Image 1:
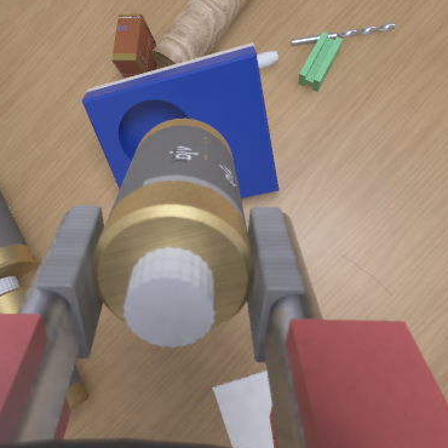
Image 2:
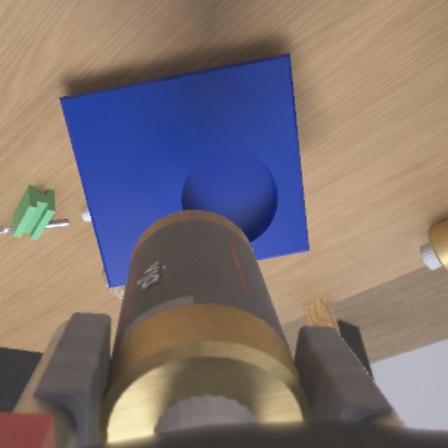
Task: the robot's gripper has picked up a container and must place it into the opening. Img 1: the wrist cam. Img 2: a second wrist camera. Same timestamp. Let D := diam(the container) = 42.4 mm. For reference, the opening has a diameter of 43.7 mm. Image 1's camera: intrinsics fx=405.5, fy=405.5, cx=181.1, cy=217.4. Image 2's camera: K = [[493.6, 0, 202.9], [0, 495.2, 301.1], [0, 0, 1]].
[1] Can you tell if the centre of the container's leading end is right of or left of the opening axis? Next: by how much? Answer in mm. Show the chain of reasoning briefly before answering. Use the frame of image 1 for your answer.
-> Leading end at (183, 165), opening at (156, 136)
Gap along the axis ≈ 60.7 mm
Pushed straight in, it lands at (187, 114)
Its miss has a component of 27.3 px right
Scale that way ≈ 1.78 px/mm
Offset = 27.3 / 1.78 = 15.3 mm
Final answer: 15.3 mm right

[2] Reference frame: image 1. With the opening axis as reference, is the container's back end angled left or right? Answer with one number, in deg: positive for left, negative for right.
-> 1

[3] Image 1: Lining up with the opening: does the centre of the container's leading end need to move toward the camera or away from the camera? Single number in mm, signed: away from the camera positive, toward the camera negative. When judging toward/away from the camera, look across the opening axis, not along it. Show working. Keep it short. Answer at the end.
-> Leading end at (183, 165), opening at (156, 136)
Gap along the axis ≈ 60.7 mm
Pushed straight in, it lands at (187, 114)
Its miss has a component of 27.3 px toward the camera
Scale that way ≈ 1.67 px/mm
Offset = 27.3 / 1.67 = 16.3 mm
Final answer: 16.3

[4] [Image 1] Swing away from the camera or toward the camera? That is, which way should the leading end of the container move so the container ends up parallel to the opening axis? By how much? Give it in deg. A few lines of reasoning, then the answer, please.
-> Leading end at (183, 165)
50 mm back along its center line: (178, 222)
If it were straight, that would be at (179, 237)
The difference has a component of 13.7 px toward the camera
At about 2.45 px/mm, that's 13.7 / 2.45 = 5.6 mm
Its back end leans asin(5.6 / 50) = 6° that way, so its leading end points away from the camera
Final answer: 6° toward
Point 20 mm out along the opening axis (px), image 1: (153, 152)
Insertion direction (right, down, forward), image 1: [0.03, -0.58, 0.82]
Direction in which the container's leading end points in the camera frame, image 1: [0.04, -0.48, 0.88]
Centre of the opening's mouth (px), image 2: (230, 200)
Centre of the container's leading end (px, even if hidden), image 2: (192, 268)
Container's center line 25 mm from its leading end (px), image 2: (195, 302)
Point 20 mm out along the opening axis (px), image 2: (235, 209)
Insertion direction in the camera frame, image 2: [-0.05, -0.37, 0.93]
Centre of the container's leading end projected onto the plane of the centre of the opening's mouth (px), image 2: (188, 227)
